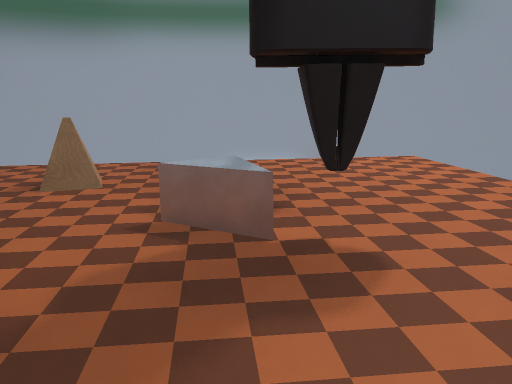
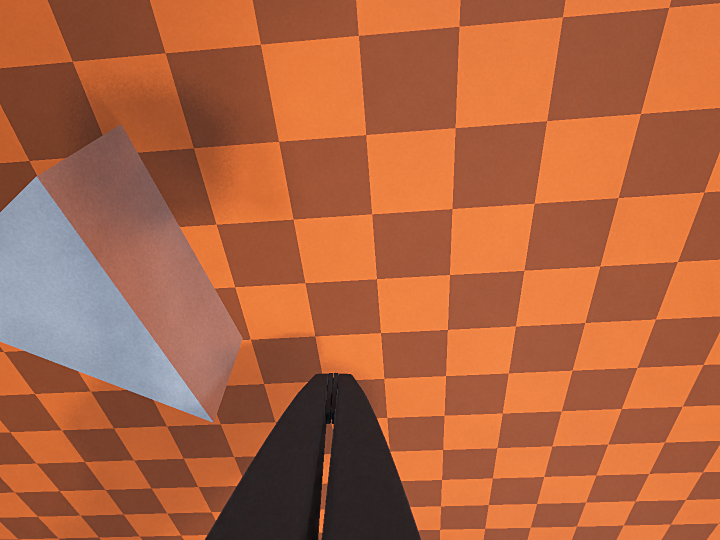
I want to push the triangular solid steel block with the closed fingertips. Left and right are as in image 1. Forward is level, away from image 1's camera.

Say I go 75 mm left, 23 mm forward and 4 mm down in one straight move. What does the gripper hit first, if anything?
The triangular solid steel block
